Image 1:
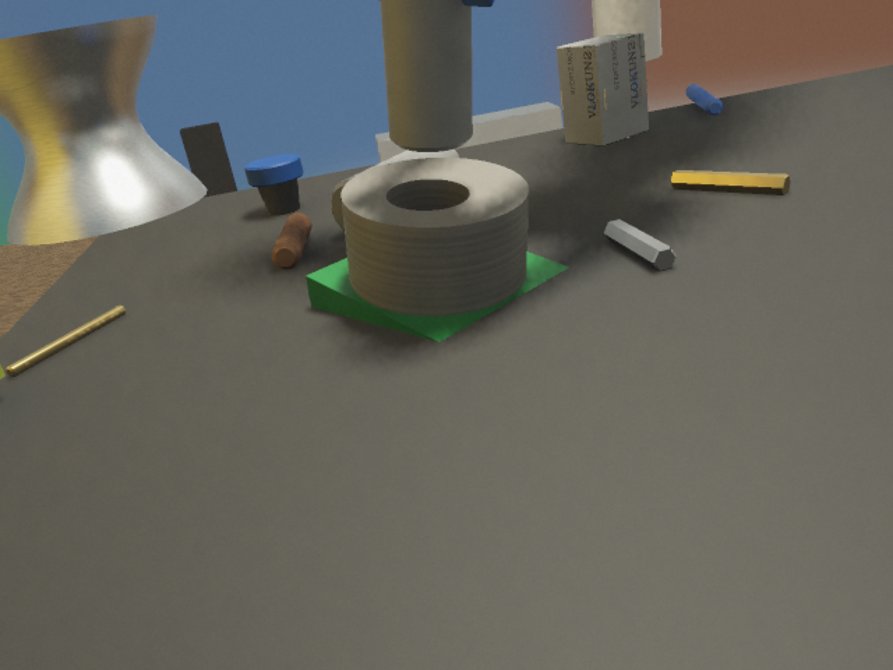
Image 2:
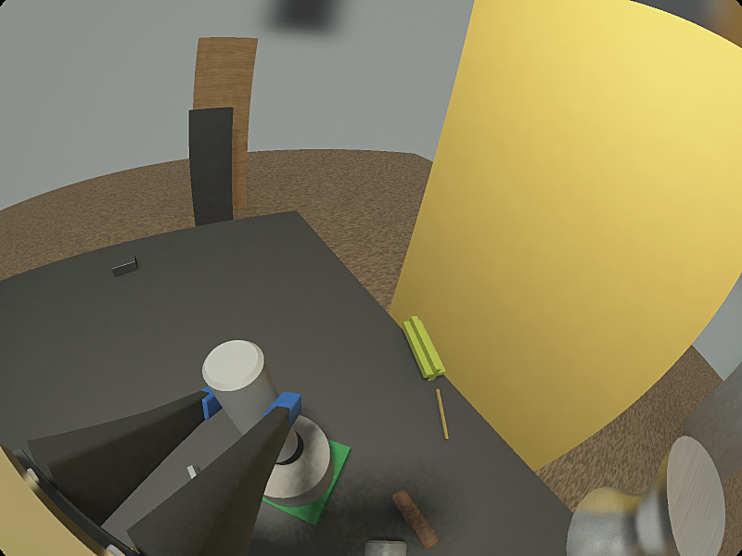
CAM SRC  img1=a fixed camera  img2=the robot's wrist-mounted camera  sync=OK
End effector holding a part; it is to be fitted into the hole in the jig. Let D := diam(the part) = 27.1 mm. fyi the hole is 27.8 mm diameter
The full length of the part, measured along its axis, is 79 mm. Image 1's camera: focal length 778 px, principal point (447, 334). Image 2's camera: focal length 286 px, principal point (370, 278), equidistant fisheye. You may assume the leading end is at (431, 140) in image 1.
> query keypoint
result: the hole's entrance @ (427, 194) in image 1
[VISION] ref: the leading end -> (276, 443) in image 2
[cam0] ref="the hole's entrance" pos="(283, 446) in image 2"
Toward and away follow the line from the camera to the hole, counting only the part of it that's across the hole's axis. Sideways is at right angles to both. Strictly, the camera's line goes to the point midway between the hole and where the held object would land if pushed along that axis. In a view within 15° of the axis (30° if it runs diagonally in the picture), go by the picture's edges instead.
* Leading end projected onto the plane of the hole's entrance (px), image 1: (433, 188)
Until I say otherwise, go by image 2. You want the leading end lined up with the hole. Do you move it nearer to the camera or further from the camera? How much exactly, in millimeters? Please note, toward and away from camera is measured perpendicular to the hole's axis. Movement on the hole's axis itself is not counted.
4.7 mm further
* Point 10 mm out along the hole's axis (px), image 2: (279, 440)
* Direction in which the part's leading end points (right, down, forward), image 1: [0.03, 0.85, 0.53]
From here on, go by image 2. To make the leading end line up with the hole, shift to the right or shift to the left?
Right
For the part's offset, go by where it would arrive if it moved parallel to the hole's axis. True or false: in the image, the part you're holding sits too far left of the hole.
True
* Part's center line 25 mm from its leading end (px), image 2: (265, 425)
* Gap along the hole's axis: 16.3 mm
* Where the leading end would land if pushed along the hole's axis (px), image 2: (282, 453)
